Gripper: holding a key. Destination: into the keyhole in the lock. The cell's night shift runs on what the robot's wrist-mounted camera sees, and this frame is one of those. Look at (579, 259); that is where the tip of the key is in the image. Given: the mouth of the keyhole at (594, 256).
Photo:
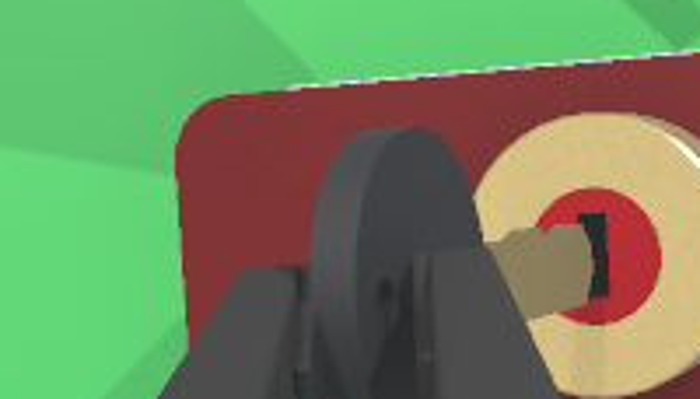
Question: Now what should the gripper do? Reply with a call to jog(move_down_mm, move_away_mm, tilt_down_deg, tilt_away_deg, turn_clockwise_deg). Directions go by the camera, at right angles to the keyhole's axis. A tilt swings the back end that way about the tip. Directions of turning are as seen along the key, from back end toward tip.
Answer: jog(0.0, 0.1, 0, 0, 0)
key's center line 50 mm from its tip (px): (384, 301)
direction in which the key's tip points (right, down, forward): [0.38, -0.06, 0.92]
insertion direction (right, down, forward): [0.37, -0.06, 0.93]
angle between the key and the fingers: 30.0°
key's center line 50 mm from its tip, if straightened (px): (388, 301)
